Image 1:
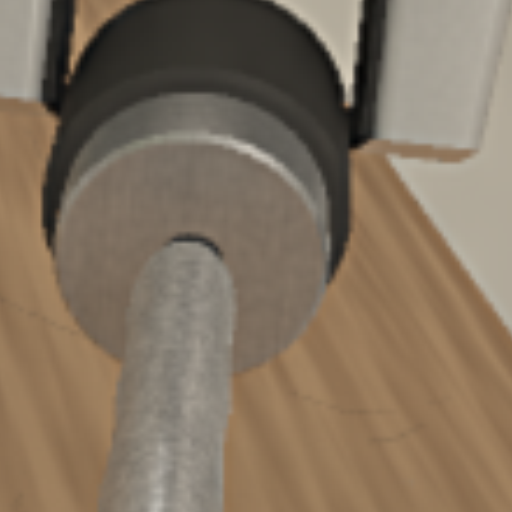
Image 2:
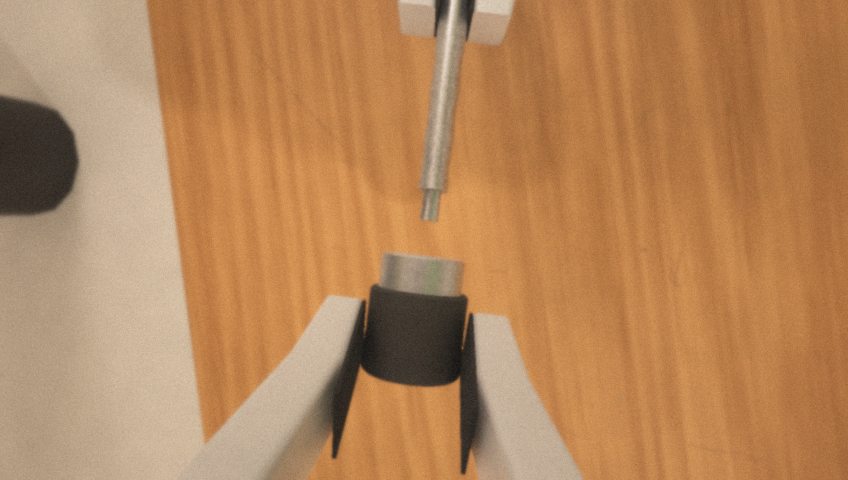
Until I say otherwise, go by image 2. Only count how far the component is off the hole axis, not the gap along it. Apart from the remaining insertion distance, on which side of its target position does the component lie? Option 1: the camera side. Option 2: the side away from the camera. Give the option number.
1

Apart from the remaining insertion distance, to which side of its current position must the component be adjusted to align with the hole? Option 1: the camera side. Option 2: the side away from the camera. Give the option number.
2
